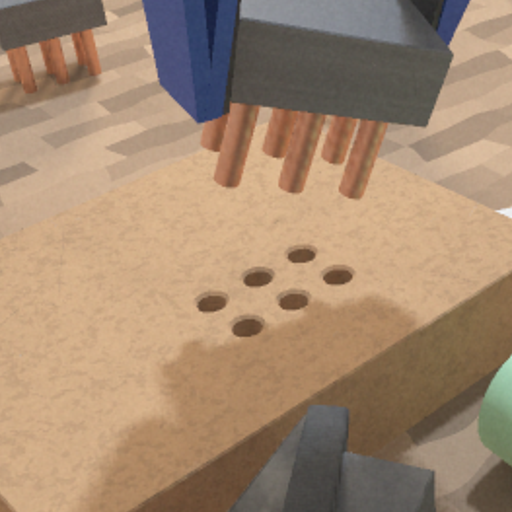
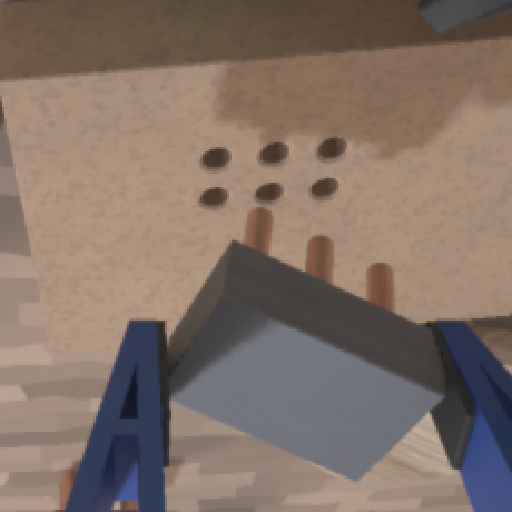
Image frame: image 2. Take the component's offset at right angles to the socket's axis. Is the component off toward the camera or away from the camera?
toward the camera
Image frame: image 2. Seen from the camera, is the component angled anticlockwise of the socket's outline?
No
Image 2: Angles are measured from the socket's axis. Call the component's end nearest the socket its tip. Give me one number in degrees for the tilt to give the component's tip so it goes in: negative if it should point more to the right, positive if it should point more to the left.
+11°
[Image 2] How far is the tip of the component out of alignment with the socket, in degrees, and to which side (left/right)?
11 degrees, right
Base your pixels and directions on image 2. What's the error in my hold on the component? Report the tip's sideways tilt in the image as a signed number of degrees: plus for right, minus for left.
11°
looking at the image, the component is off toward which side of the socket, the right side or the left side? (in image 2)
the right side
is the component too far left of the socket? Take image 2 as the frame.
no
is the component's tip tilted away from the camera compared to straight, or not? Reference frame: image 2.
yes
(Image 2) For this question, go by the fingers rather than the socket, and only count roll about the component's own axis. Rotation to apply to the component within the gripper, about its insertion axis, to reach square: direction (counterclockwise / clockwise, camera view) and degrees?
counterclockwise, 22°
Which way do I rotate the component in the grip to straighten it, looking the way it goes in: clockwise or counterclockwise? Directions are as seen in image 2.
counterclockwise
